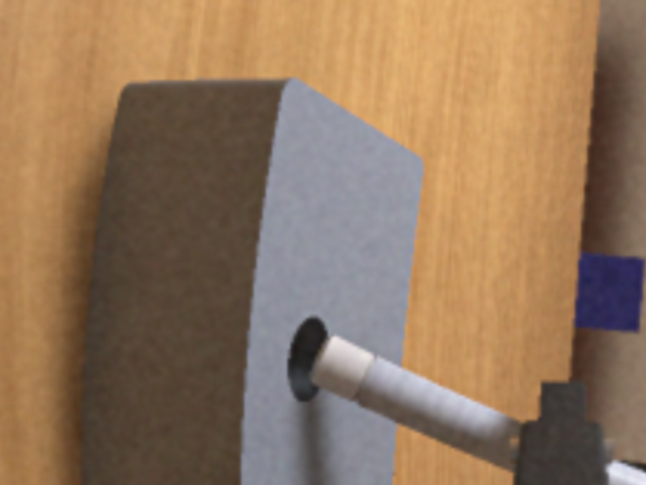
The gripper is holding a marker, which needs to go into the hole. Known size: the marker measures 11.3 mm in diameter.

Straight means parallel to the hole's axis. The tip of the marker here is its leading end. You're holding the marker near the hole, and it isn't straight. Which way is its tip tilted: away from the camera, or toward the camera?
toward

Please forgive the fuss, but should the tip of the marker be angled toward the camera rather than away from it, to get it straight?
No

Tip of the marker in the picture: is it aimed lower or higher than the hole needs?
higher
